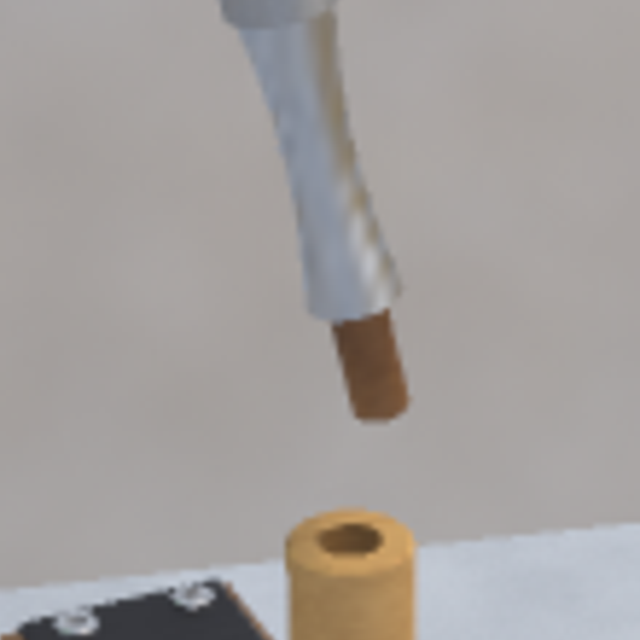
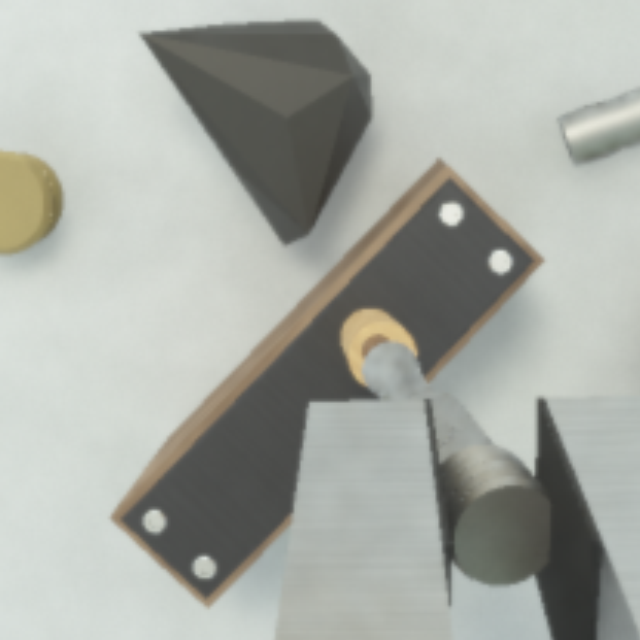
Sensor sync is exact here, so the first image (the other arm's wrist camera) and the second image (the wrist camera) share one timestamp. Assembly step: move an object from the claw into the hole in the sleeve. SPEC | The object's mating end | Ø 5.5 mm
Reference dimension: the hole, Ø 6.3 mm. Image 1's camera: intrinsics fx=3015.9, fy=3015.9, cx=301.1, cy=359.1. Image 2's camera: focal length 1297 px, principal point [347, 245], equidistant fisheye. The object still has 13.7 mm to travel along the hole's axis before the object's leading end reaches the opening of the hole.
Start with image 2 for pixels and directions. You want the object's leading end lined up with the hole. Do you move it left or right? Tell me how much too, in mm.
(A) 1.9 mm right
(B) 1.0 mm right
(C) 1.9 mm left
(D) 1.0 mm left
A
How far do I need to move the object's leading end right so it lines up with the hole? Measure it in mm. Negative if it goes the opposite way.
1.9
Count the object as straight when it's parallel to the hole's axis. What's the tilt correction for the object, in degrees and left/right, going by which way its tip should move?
7° right
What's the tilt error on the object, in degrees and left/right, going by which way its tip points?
7° left
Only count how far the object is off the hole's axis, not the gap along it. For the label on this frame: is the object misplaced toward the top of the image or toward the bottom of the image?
Top
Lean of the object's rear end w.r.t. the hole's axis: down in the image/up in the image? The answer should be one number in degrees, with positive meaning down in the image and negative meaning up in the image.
10
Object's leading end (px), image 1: [381, 408]
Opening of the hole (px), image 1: [350, 539]
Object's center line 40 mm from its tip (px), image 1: [287, 21]
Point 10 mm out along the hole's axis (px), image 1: [349, 447]
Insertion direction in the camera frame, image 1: [0.02, 0.89, 0.45]
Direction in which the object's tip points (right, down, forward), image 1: [0.22, 0.85, 0.48]
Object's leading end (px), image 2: [376, 349]
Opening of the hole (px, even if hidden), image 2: [383, 356]
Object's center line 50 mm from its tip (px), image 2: [444, 447]
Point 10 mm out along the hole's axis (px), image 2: [387, 362]
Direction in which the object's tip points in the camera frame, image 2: [-0.16, -0.18, 0.97]
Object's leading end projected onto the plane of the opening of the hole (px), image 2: [372, 342]
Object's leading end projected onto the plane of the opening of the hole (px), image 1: [382, 534]
